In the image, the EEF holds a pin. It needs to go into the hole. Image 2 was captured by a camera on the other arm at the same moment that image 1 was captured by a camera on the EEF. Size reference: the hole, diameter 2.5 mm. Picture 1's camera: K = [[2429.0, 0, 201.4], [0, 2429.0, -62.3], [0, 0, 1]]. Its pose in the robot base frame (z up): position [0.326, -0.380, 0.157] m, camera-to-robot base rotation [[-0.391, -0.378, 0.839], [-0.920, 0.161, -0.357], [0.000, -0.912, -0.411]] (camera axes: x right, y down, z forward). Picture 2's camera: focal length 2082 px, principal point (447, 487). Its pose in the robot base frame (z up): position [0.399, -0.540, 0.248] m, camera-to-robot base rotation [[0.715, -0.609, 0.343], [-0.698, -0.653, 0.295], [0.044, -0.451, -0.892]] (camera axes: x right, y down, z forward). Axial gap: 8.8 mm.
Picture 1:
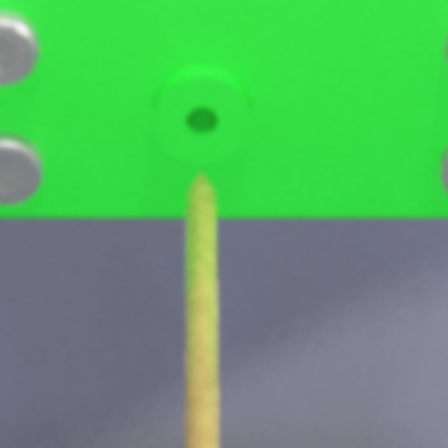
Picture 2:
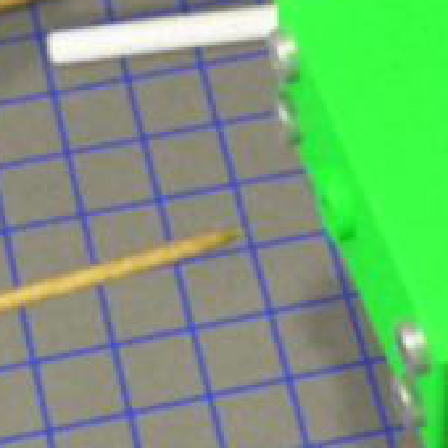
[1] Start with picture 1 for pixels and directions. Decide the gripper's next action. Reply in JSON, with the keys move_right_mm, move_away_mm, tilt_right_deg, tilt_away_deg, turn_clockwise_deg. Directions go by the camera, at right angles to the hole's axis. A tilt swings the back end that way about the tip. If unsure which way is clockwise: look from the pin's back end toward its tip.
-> {"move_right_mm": 0.1, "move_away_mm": 0.1, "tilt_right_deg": 0, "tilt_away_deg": 0, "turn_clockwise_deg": 0}
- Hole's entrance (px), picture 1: (202, 120)
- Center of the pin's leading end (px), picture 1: (201, 174)
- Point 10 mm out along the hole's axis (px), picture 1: (202, 183)
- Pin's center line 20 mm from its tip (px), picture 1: (201, 318)
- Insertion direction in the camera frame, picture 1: [0.00, -0.41, 0.91]
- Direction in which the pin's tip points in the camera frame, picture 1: [0.00, -0.41, 0.91]
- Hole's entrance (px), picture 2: (325, 207)
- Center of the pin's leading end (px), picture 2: (246, 229)
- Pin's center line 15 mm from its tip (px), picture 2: (108, 270)
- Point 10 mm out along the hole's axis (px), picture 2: (235, 234)
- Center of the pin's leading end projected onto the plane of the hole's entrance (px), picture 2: (325, 206)
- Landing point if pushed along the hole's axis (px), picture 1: (201, 119)
